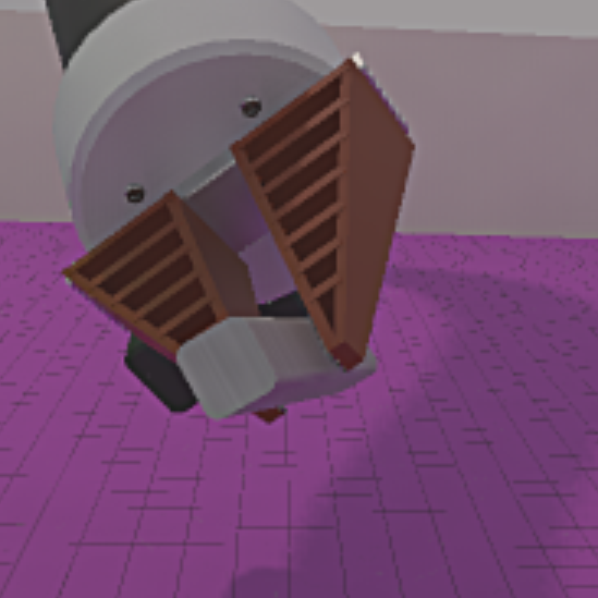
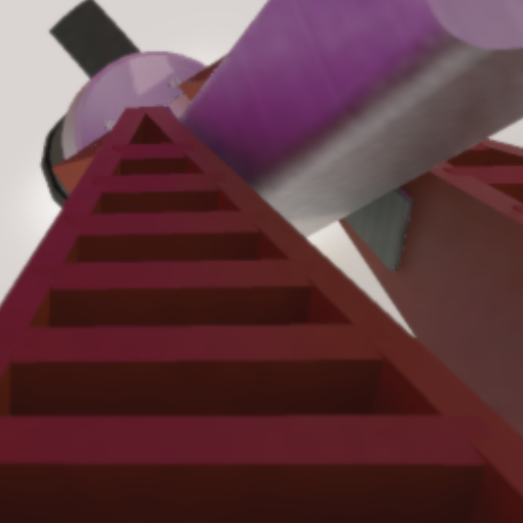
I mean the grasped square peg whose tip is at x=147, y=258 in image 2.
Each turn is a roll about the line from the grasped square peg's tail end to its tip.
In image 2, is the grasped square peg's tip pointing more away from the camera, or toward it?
Away
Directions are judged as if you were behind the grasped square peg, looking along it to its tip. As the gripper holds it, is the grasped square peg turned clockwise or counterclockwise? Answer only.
Counterclockwise
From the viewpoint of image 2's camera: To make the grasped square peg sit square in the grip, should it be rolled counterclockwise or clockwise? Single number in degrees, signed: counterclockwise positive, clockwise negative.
-4
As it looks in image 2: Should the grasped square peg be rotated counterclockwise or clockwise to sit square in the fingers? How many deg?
Clockwise, 4 deg
